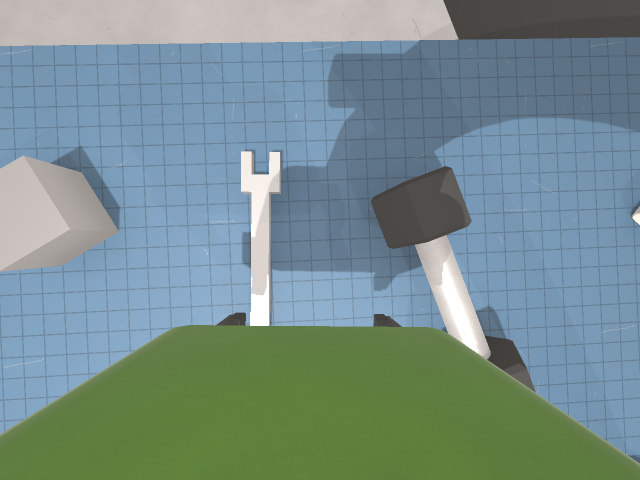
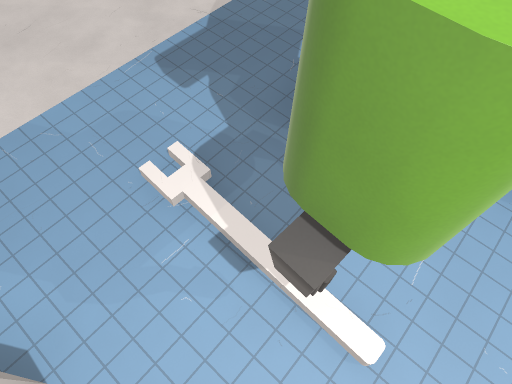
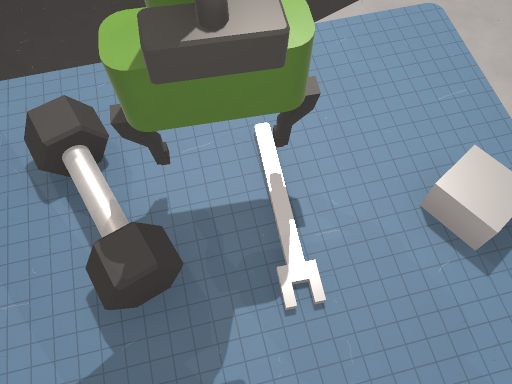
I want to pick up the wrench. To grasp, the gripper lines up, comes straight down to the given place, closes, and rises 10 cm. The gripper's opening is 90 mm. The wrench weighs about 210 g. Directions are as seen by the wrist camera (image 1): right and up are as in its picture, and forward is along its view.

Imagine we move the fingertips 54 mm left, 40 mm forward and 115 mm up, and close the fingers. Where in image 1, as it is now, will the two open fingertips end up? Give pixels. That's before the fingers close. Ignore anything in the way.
(197, 173) and (301, 176)

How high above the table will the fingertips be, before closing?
4 mm

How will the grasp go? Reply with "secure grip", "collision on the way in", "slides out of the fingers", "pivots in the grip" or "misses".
secure grip
